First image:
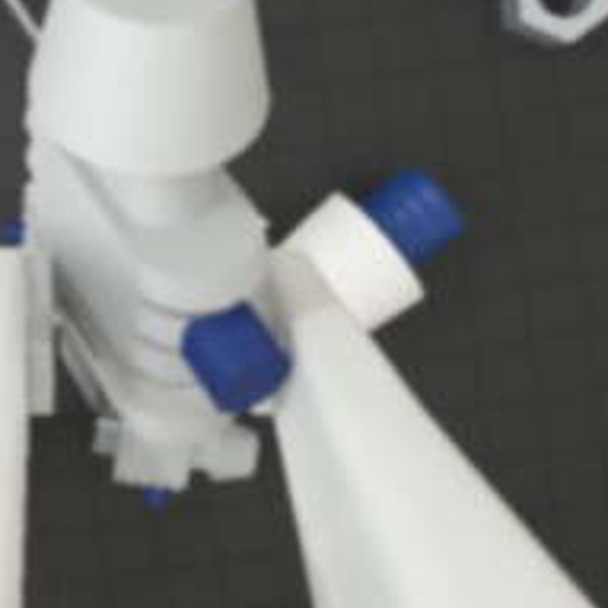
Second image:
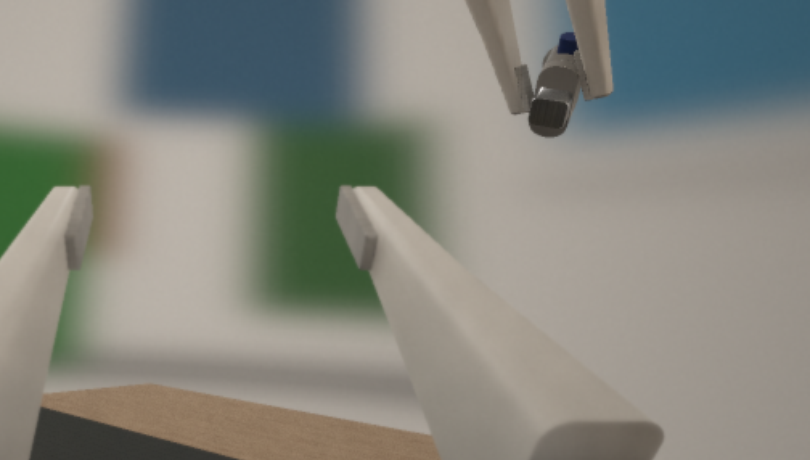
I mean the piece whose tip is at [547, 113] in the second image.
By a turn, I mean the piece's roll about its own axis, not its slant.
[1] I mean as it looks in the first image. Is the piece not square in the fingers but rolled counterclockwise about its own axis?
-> yes
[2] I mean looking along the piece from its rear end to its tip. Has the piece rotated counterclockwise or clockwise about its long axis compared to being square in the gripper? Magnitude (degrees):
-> 26 degrees counterclockwise
